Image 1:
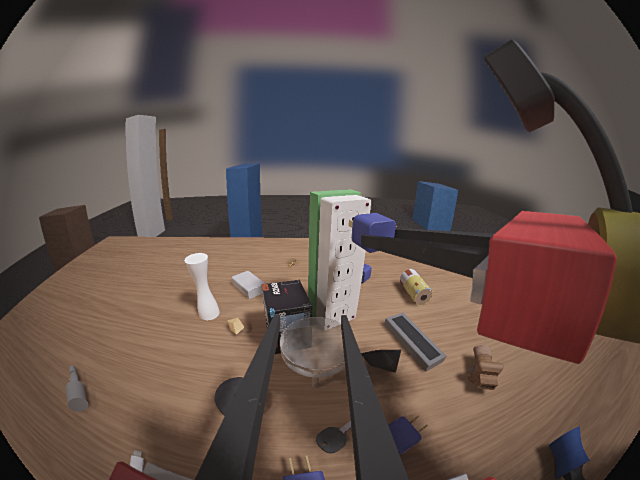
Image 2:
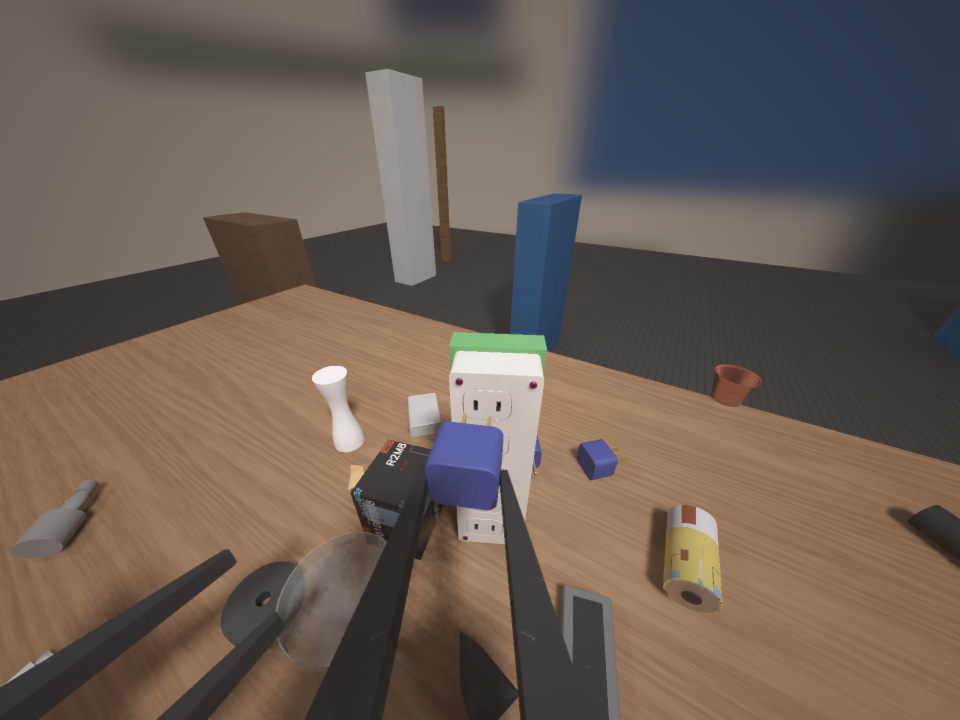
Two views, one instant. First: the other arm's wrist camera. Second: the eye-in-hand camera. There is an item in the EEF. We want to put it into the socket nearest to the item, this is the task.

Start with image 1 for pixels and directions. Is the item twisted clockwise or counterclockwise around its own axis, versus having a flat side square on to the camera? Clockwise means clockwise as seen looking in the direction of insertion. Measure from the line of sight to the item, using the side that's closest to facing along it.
counterclockwise
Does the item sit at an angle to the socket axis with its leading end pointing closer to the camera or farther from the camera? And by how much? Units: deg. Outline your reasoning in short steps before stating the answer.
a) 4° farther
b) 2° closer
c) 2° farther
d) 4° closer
If it were straight, the item would be seen about 43° from end-on
It's seen about 39° from end-on
Its tail end leans 43 - 39 = 4° closer to the camera, so its leading end points farther from the camera
=> a
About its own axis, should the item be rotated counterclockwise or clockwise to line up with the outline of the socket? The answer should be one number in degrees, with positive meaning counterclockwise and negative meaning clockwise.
0
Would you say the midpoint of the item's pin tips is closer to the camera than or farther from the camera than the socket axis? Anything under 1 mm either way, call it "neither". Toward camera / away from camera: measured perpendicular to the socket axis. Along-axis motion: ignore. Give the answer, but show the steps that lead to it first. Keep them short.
Image 1: leading end at (354, 222), socket at (348, 221)
Image 2: leading end at (477, 418), socket at (487, 405)
Let g be the gap along the axis, d the offset away from image 1's camera, and s the offset downward in image 1
s ≈ -2.1 mm
In image 1 it looks 6.1 mm out along the axis: 0.66 g + 0.75 d = 6.1
In image 2 it looks -4.3 mm across the axis (right is positive): 0.92 d - 0.4 s = -4.3
Solving: g = 15.6 mm, d = -5.6 mm
=> closer
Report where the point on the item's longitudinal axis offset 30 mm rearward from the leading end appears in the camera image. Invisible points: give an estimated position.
(373, 232)
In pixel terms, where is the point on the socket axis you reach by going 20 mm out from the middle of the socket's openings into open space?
(360, 227)
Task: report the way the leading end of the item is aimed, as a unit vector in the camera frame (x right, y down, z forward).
[-0.43, -0.35, 0.83]
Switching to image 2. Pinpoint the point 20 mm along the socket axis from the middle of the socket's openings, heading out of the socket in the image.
(485, 431)
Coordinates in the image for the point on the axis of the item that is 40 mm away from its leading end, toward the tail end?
(461, 485)
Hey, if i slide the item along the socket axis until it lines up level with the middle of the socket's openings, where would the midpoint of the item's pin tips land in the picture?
(479, 399)
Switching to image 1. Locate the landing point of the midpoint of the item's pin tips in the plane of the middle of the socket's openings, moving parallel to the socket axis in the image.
(345, 217)
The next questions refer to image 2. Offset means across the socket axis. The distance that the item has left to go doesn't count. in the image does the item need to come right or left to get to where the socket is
right
